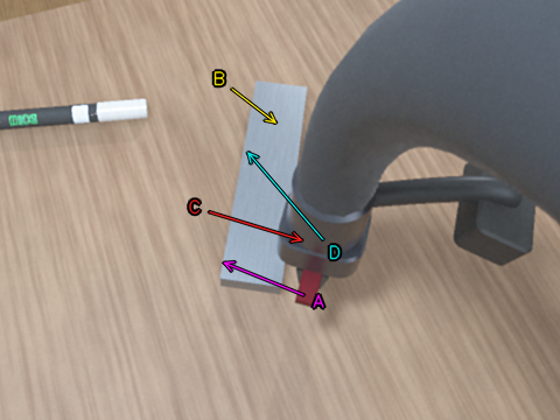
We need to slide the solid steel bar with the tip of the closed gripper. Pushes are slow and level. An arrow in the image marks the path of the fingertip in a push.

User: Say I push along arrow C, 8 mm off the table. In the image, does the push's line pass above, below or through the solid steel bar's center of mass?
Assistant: Below it

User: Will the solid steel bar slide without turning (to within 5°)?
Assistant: No
